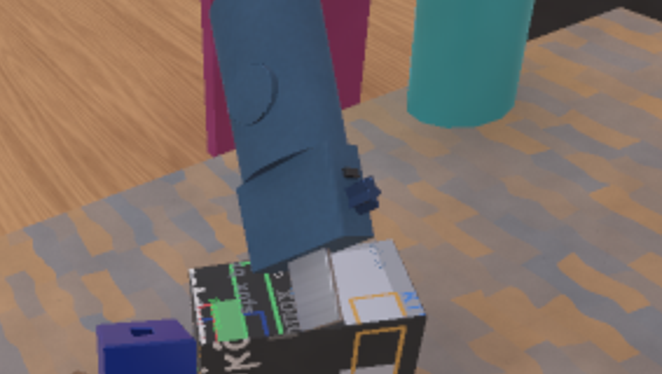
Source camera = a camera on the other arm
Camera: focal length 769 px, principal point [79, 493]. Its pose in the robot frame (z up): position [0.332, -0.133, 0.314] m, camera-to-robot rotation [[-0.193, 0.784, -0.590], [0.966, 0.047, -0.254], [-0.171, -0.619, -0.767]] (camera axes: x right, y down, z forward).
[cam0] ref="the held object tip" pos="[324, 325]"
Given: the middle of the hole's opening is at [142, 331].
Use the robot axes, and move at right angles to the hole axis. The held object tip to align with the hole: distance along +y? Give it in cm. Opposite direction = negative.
-2.9
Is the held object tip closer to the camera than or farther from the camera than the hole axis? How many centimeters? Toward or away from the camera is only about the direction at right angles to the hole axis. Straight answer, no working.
closer, 0.6 cm
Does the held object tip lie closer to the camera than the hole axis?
yes
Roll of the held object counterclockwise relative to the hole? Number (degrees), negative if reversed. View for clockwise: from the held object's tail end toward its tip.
38
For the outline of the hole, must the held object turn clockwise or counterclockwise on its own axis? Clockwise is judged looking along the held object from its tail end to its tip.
clockwise
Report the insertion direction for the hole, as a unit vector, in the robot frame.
[0.48, 0.01, -0.88]
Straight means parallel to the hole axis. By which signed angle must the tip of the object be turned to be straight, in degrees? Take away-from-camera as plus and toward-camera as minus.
+18°
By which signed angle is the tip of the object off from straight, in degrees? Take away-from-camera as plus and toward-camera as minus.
-18°
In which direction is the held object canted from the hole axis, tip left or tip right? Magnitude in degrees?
right, 12 deg
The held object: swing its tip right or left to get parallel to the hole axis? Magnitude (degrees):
left, 12 deg
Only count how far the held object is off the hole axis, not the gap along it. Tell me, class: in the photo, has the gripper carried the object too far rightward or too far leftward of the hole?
It has carried it too far rightward.
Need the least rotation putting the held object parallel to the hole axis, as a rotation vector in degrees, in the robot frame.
[-12, 17, -6]
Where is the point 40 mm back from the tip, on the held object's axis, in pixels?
[273, 61]
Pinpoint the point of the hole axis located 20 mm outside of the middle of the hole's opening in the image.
[137, 203]
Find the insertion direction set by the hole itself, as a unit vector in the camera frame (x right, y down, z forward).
[0.07, 0.92, 0.39]
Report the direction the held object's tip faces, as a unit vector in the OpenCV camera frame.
[0.21, 0.98, 0.05]
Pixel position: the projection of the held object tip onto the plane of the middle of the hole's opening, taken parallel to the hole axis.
[324, 333]
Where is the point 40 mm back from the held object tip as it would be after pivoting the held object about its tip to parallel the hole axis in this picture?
[341, 20]
